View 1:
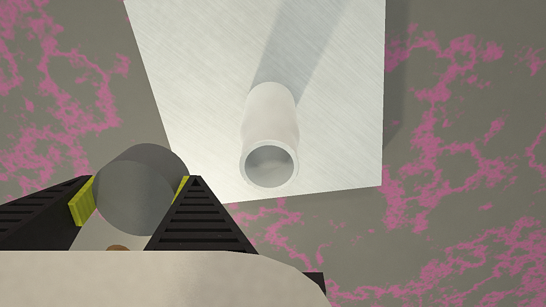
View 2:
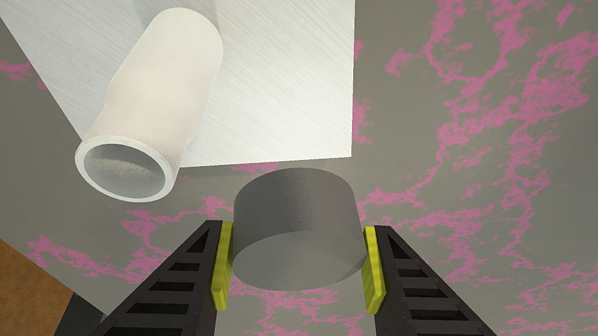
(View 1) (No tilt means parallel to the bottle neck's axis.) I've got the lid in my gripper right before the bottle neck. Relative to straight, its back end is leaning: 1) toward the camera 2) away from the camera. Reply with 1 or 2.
1

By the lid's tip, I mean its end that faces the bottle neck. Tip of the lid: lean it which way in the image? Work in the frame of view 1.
Left

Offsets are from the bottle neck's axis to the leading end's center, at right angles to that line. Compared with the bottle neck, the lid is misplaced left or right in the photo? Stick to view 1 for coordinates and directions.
Left
